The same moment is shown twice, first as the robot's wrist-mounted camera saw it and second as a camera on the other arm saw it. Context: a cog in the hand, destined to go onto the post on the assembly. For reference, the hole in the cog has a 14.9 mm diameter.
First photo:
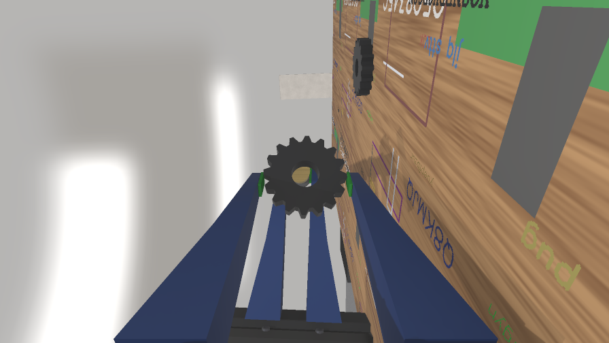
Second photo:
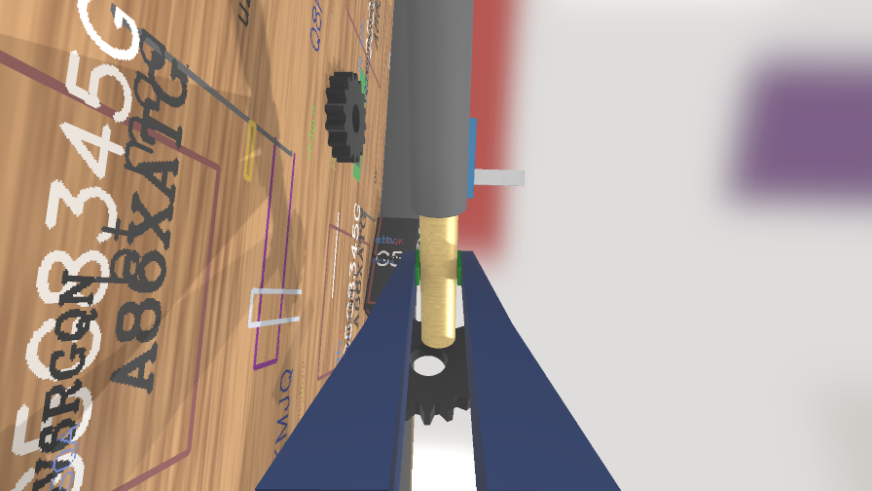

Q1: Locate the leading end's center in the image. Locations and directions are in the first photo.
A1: [304, 179]
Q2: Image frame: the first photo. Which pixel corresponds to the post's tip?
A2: [298, 170]
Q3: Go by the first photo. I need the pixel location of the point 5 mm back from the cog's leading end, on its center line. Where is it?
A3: [305, 176]
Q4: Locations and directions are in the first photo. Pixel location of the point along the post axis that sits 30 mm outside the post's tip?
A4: [297, 167]
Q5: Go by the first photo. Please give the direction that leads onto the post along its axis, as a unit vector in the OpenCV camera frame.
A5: [0.00, 0.05, 1.00]
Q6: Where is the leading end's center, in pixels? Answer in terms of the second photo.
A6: [428, 359]
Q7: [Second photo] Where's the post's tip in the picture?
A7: [438, 337]
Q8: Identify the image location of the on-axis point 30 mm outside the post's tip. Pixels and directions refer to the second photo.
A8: [438, 394]
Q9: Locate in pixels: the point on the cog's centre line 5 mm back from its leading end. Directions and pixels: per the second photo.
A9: [428, 365]
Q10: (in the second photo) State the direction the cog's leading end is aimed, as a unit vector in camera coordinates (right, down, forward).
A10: [0.03, -0.73, -0.68]
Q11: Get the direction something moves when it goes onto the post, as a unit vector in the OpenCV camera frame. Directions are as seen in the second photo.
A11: [0.00, -0.90, -0.44]
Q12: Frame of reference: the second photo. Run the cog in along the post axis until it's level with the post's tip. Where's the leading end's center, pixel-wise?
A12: [428, 345]
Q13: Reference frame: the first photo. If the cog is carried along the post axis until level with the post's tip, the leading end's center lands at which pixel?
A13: [304, 179]
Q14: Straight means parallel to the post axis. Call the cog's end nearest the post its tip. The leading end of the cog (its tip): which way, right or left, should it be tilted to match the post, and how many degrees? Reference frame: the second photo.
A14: Left, 2°
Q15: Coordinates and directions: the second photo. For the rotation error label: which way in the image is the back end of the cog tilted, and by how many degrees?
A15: Left, 2°
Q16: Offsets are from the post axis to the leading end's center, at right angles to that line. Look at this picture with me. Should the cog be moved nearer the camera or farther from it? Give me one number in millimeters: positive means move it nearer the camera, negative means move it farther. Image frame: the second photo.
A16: -4.9 mm
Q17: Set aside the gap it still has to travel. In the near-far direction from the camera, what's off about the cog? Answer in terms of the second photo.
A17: It's too near the camera.
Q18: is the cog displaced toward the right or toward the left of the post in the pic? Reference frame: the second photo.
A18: toward the left
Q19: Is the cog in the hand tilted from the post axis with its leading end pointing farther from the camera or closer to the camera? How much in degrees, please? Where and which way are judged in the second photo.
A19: Closer, 17 degrees
